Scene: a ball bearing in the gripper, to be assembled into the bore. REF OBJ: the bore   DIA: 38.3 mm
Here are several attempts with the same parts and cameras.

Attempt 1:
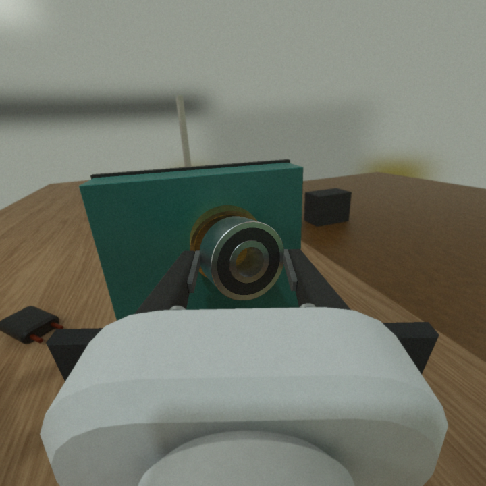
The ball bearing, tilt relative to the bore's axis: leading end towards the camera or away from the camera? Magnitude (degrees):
away, 3 degrees
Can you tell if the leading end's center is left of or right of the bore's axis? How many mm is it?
right, 1.6 mm
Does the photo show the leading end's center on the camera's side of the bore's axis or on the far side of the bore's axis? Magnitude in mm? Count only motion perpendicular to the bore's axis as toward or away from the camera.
camera's side, 1.8 mm
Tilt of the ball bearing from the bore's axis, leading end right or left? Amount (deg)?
left, 15 degrees
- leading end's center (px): [234, 252]
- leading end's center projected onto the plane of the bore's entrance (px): [231, 244]

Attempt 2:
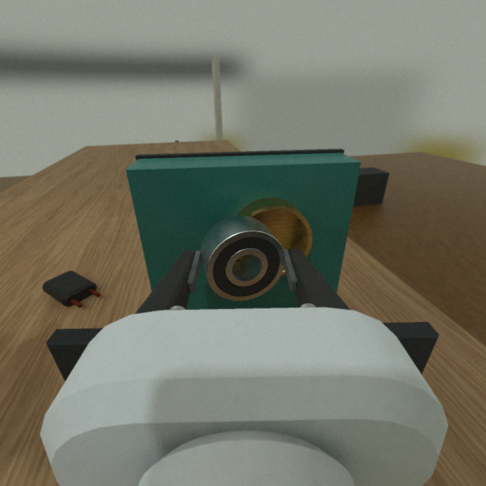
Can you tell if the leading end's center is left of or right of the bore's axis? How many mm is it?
left, 18.6 mm
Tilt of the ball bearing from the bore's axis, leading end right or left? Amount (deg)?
left, 11 degrees
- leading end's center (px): [237, 249]
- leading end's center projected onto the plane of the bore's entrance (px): [236, 246]

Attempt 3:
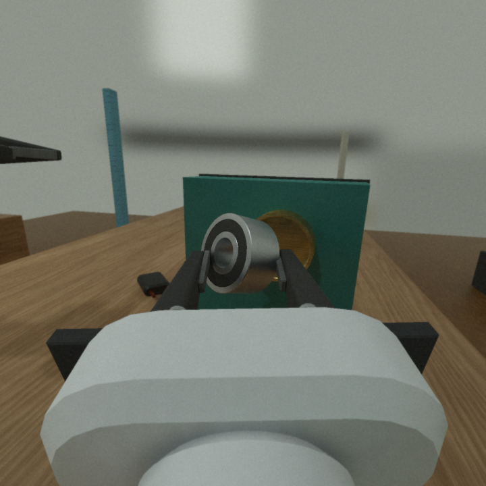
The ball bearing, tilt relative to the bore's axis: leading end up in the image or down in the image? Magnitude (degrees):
down, 18 degrees
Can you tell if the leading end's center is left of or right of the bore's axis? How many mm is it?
left, 6.8 mm
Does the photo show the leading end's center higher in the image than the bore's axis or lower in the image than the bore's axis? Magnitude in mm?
higher, 3.1 mm
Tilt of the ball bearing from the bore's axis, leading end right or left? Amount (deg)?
right, 29 degrees
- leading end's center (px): [250, 256]
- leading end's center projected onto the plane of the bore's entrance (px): [266, 242]

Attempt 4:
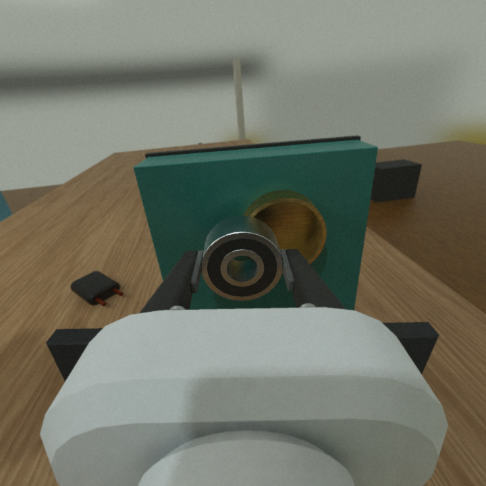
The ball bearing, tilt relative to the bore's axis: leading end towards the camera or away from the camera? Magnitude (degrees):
towards, 1 degree
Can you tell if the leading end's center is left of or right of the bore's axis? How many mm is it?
left, 22.4 mm
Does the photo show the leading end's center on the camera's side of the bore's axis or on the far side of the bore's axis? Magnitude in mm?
far side, 2.1 mm
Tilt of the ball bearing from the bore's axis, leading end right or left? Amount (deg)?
left, 1 degree
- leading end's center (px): [241, 249]
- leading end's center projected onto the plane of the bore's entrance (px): [241, 249]

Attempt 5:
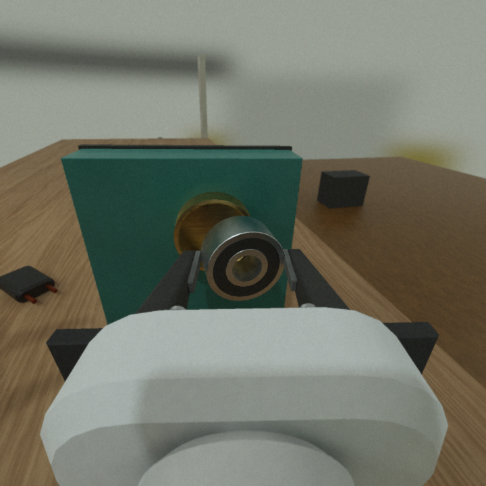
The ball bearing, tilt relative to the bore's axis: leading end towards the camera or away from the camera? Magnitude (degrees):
towards, 1 degree
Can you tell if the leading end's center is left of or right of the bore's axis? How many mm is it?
right, 10.6 mm
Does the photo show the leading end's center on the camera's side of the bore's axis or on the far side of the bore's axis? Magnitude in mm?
far side, 4.2 mm
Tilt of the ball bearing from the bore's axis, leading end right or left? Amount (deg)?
left, 8 degrees
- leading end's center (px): [237, 249]
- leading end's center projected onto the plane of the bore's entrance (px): [235, 242]

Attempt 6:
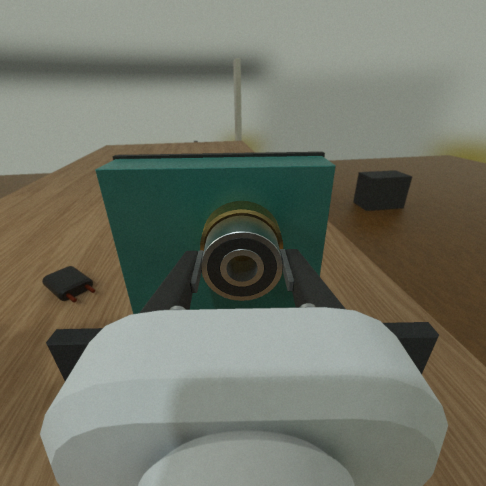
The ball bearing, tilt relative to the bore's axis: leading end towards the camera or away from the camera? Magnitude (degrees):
0 degrees
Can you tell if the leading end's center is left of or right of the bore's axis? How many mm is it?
0.0 mm
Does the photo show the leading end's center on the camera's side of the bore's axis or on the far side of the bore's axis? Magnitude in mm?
0.0 mm
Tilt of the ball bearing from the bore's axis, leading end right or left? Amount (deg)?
0 degrees
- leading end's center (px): [241, 249]
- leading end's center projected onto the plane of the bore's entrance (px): [241, 248]

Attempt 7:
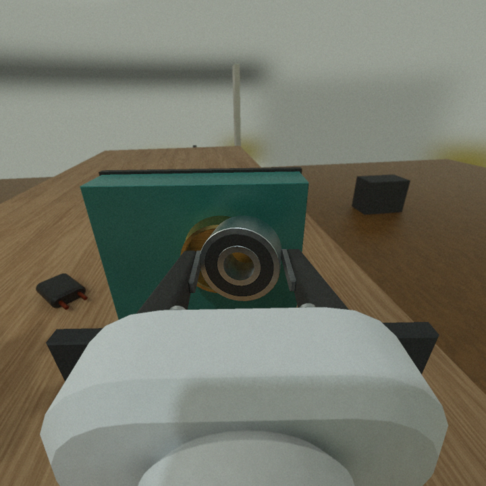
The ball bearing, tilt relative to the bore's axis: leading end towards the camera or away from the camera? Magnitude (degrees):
away, 4 degrees
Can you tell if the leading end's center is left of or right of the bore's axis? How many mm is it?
right, 12.9 mm
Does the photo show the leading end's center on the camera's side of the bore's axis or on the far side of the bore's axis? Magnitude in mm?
camera's side, 9.4 mm
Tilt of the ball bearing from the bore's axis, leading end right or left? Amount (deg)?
right, 11 degrees
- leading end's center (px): [245, 250]
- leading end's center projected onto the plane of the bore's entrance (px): [244, 247]
